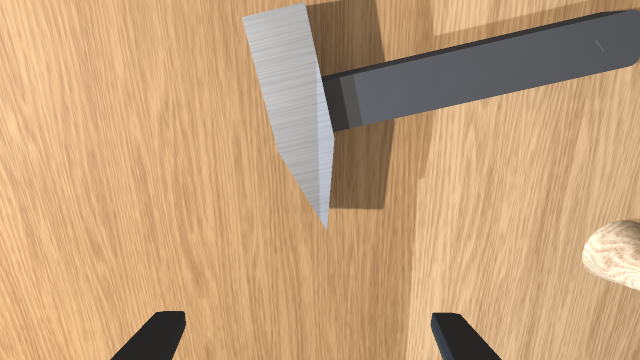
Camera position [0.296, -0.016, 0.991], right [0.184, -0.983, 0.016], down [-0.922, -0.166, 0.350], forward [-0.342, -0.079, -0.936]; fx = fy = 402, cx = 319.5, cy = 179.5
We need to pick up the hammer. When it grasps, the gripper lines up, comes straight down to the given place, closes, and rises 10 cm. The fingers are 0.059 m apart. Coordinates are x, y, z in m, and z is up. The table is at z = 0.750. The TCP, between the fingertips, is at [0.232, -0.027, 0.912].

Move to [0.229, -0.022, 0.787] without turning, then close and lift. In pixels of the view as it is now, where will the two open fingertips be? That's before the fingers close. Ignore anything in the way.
[244, 162] and [355, 164]

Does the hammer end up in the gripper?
No.

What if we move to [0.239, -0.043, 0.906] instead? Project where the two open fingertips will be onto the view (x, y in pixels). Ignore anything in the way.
[260, 288] and [493, 290]
